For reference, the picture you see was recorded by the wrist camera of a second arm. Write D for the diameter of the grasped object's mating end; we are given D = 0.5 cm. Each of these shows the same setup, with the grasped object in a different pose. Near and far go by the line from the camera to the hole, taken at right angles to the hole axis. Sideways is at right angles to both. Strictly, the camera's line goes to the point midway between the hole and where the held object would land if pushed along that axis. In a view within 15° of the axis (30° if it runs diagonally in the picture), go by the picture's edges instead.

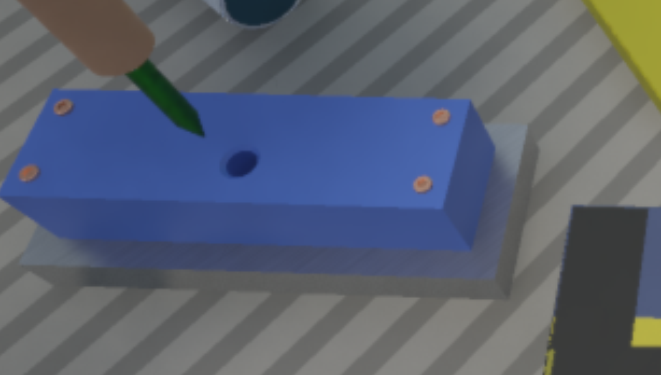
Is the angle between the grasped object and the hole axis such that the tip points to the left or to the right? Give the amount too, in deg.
1° left

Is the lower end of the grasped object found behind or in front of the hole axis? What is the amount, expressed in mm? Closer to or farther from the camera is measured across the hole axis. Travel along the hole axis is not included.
0 mm

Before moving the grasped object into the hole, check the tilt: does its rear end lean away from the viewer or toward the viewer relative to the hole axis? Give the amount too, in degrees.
0°

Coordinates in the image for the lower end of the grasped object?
(203, 136)

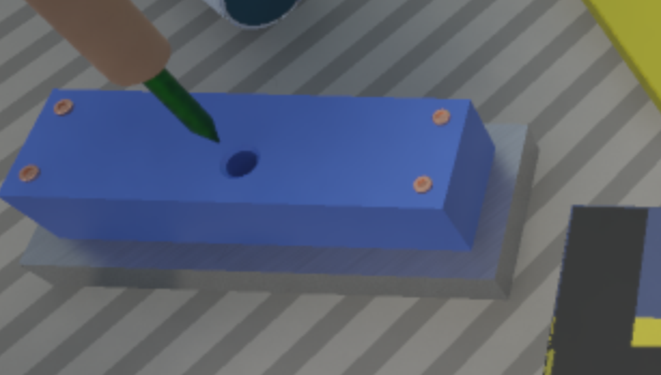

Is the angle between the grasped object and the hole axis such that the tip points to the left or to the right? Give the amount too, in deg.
0°

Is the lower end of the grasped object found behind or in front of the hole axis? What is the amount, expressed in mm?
1 mm in front

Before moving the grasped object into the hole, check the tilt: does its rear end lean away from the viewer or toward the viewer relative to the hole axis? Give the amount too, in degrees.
0°

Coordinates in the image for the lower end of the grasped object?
(218, 141)

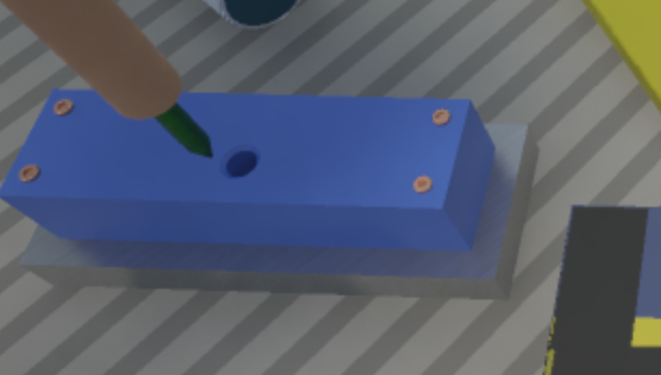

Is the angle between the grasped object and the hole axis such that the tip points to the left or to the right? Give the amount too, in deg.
1° left

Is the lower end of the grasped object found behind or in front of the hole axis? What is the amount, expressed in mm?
1 mm in front

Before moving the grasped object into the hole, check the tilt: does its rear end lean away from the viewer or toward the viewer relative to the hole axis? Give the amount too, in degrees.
9° toward

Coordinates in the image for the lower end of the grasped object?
(211, 156)

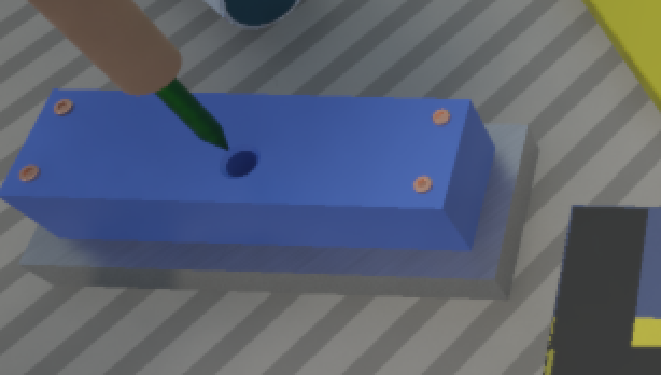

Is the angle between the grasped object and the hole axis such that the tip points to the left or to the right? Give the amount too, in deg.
0°

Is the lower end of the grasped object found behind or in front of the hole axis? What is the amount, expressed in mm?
0 mm

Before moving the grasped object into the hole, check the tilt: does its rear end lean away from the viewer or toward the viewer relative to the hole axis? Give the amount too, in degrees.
0°

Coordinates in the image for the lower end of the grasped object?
(227, 149)

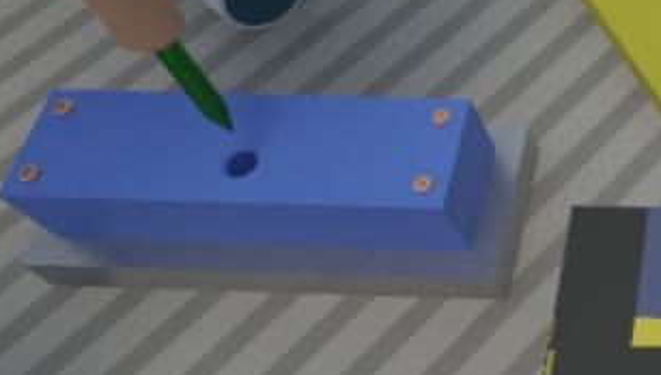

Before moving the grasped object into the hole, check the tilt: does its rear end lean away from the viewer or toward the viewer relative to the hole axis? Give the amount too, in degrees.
8° away

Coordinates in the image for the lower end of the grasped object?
(232, 131)

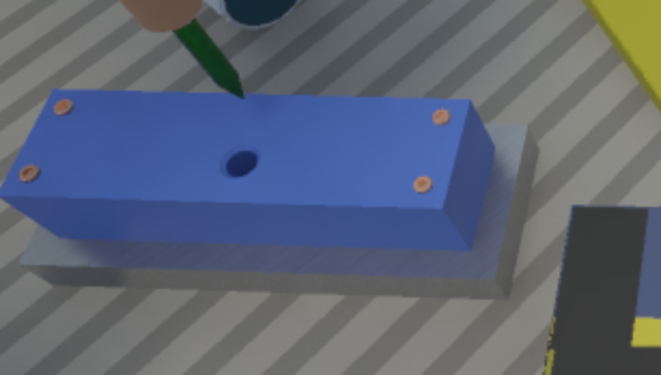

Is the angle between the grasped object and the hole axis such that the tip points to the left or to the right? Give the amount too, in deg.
2° left

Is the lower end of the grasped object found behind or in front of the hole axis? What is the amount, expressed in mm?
7 mm behind

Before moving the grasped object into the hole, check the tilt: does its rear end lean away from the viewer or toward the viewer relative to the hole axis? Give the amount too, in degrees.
1° away

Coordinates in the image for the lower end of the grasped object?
(242, 97)

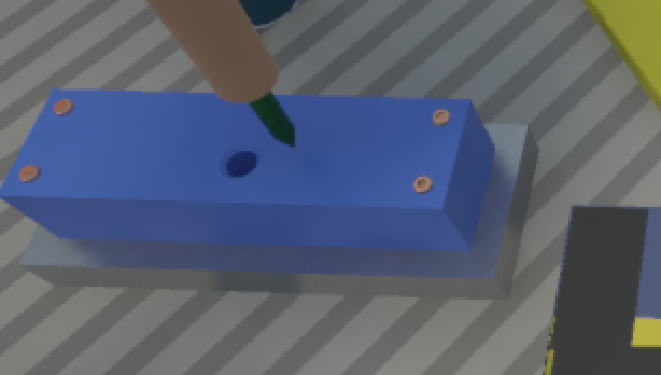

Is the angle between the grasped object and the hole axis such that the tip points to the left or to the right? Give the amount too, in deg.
3° left

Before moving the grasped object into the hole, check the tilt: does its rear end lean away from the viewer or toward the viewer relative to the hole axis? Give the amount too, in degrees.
8° toward

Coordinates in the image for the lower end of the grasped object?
(293, 145)

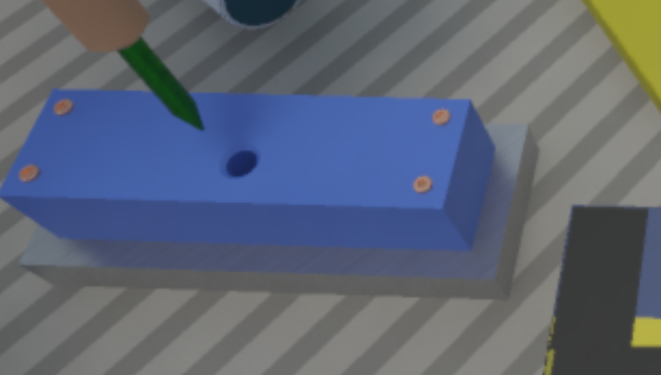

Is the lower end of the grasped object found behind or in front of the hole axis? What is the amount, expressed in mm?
0 mm

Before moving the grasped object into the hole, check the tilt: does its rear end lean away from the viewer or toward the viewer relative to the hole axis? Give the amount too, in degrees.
7° away

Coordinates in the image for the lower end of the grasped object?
(202, 129)
